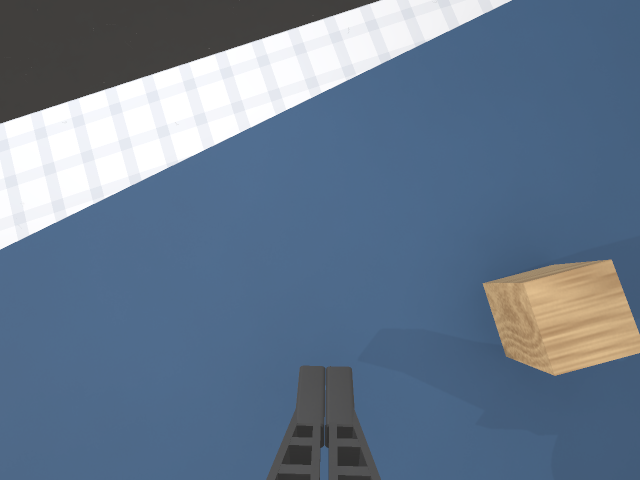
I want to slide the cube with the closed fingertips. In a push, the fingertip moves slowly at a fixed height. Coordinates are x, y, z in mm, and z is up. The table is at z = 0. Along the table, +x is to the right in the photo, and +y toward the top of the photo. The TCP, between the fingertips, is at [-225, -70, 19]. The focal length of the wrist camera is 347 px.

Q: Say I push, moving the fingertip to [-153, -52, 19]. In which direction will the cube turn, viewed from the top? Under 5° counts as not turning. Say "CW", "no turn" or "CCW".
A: no turn
